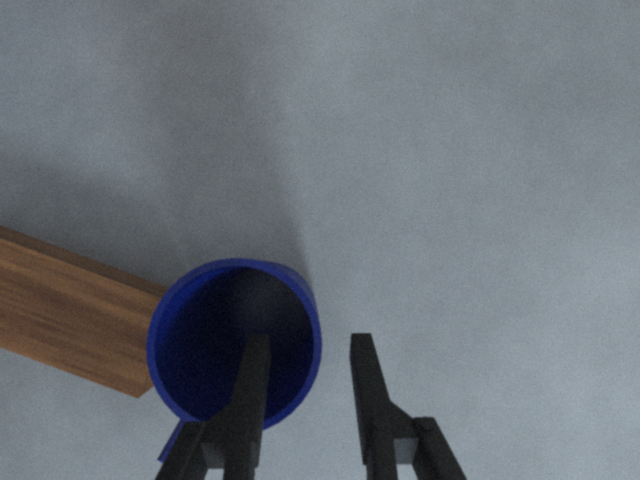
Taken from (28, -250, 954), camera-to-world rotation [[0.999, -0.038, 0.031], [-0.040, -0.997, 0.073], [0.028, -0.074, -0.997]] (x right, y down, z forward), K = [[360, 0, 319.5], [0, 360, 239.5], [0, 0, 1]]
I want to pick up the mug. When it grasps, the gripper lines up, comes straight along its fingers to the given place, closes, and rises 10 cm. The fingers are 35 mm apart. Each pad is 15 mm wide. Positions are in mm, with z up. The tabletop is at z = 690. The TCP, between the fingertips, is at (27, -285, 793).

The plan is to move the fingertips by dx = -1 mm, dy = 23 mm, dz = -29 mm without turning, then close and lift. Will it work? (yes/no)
yes

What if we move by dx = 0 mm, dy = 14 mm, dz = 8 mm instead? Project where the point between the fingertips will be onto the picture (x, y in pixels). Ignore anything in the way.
(308, 316)

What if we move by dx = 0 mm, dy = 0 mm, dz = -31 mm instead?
(310, 333)
